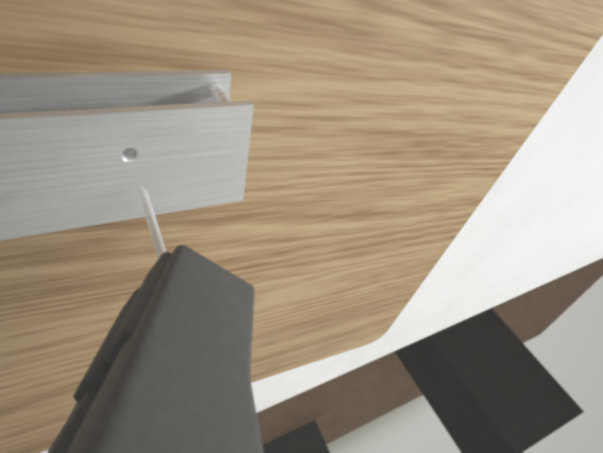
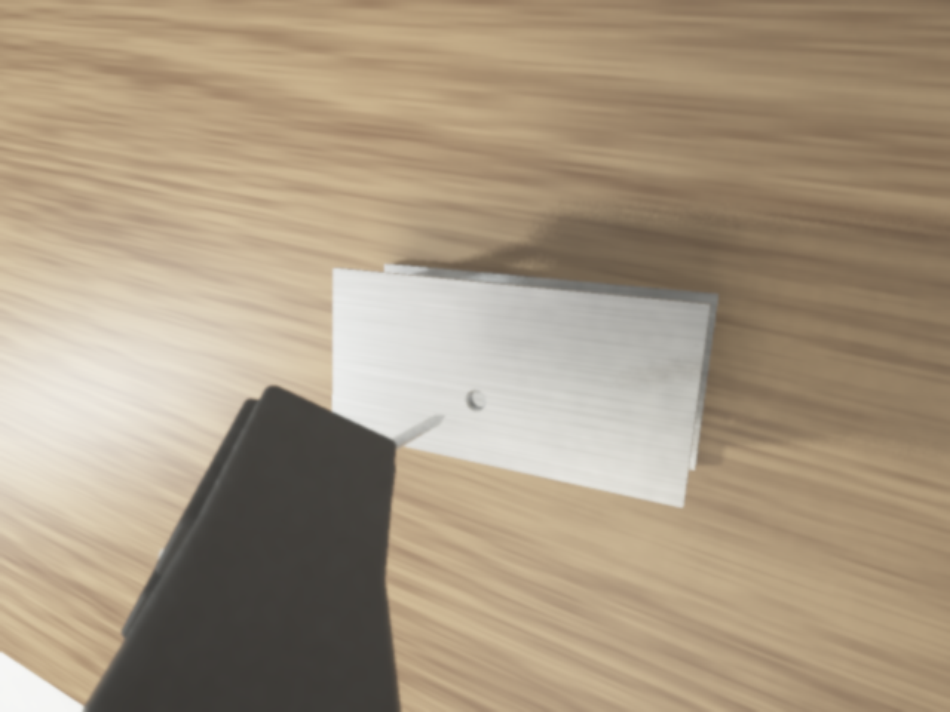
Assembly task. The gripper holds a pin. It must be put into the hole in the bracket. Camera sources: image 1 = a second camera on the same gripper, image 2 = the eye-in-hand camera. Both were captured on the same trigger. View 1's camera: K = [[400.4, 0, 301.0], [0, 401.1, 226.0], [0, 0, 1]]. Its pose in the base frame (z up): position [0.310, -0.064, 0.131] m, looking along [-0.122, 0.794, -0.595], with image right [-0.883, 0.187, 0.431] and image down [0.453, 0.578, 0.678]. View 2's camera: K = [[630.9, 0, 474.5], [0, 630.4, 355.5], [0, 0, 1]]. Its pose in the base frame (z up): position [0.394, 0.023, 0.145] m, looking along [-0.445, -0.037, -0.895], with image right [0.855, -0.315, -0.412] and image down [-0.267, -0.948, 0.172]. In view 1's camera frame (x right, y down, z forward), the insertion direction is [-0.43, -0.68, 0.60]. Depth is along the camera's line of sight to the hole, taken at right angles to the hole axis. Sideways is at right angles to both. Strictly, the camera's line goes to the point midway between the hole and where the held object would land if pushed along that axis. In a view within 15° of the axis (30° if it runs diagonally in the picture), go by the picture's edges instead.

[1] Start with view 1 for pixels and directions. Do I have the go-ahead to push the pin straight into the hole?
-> Yes. It's lined up and straight, so guide it straight in.
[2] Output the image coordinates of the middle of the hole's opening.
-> (129, 155)
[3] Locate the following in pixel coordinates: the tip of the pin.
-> (140, 185)
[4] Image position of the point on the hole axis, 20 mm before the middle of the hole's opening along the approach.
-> (143, 198)
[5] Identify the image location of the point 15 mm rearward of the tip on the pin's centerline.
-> (151, 221)
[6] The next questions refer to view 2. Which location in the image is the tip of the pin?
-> (444, 415)
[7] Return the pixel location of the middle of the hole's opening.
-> (475, 400)
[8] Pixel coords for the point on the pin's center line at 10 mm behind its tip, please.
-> (419, 429)
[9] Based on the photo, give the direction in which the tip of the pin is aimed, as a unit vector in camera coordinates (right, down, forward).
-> [0.41, -0.17, 0.90]
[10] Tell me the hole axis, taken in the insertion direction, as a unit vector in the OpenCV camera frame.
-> [0.41, -0.17, 0.89]
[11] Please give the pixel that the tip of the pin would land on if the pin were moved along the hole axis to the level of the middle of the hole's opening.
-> (474, 399)
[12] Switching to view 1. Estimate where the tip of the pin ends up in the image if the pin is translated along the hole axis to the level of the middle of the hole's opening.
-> (131, 155)
